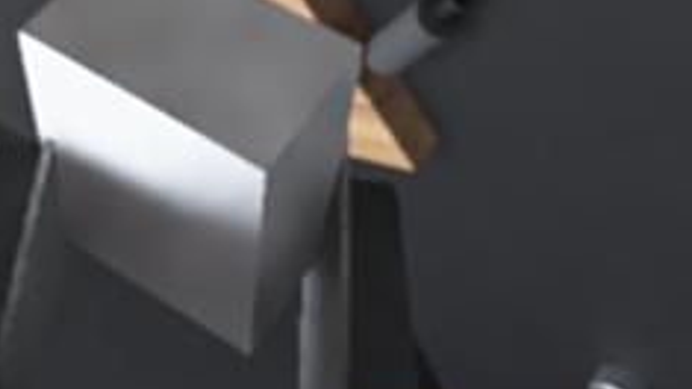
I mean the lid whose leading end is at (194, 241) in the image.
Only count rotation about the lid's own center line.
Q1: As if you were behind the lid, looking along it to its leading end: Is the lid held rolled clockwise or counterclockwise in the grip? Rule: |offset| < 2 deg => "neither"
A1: clockwise
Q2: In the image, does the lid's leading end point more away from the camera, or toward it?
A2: away
